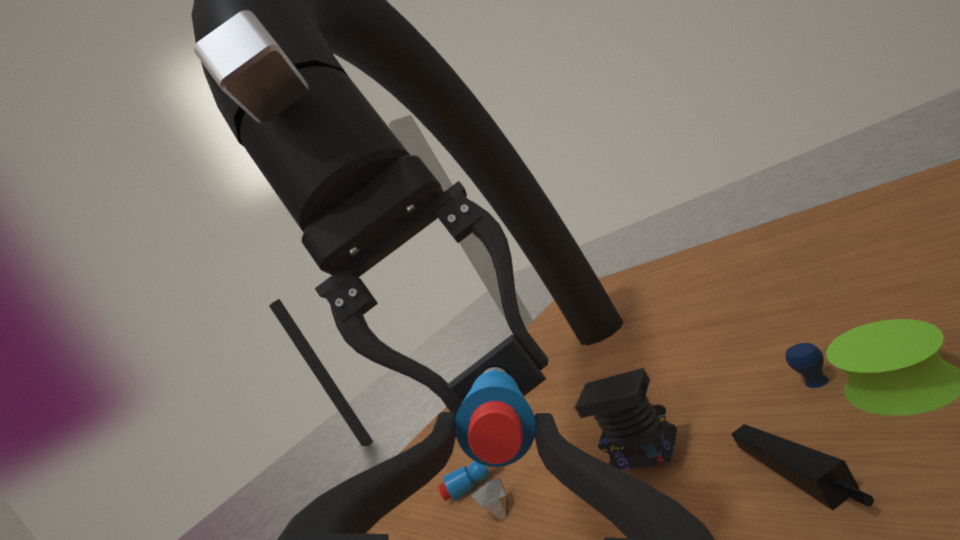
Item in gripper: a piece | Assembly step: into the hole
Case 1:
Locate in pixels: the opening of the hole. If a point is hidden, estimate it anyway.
(495, 381)
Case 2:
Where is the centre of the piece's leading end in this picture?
(495, 382)
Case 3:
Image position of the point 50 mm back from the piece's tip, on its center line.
(495, 421)
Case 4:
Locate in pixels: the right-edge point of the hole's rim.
(511, 381)
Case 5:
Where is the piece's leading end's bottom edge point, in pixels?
(495, 396)
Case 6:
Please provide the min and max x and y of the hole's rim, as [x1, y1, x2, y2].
[479, 365, 511, 398]
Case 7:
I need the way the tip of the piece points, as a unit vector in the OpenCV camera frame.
[0.03, -0.02, 1.00]
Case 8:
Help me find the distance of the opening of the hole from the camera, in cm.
21.3 cm
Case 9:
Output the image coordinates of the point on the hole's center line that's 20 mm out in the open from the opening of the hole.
(495, 387)
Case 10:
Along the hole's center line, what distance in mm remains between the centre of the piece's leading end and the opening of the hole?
Hard to tell when looking along the axis: probably 0 to 7 mm. A side view would settle it.
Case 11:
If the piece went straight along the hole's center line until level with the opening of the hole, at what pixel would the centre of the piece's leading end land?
(495, 381)
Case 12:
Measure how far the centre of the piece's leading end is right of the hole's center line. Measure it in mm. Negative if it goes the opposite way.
-0.2
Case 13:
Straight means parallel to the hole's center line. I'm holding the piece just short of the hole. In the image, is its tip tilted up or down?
Up
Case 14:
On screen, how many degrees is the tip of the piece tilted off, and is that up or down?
8°, up
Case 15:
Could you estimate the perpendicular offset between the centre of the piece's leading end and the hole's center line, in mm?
0.2 mm
